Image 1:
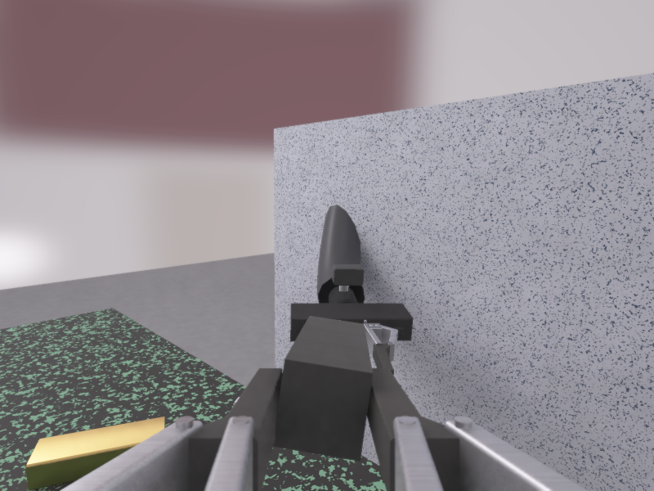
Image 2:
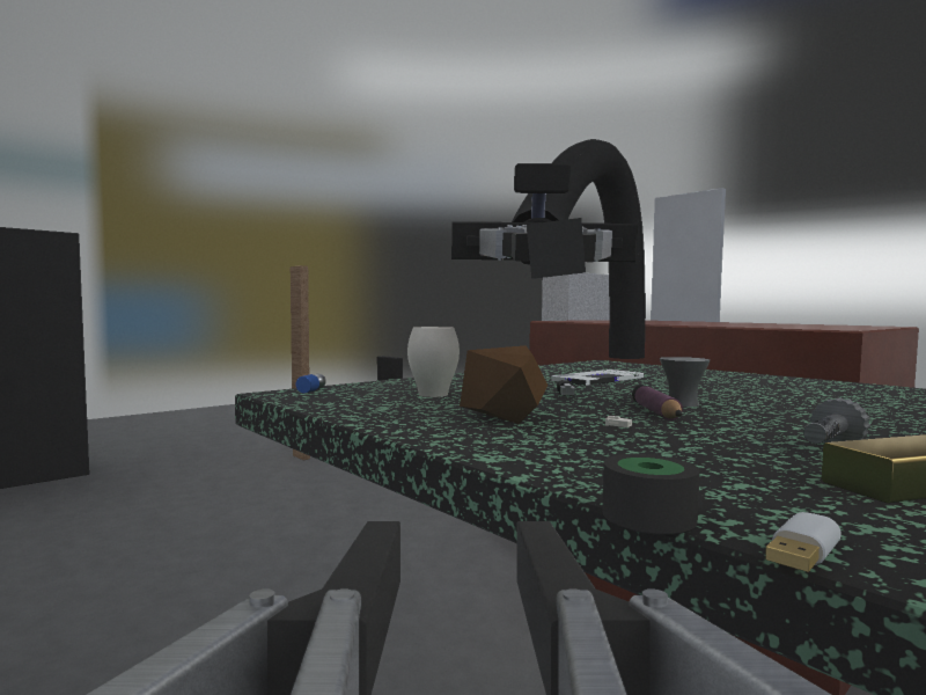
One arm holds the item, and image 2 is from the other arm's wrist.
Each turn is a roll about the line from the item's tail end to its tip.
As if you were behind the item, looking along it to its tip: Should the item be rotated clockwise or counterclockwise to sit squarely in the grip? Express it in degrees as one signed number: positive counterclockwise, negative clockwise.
8

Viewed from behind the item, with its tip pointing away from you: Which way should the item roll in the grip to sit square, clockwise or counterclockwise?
Counterclockwise

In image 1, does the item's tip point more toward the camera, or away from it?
Away

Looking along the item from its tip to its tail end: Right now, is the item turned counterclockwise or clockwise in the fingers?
Counterclockwise

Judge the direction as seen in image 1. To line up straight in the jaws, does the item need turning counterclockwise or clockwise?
Counterclockwise
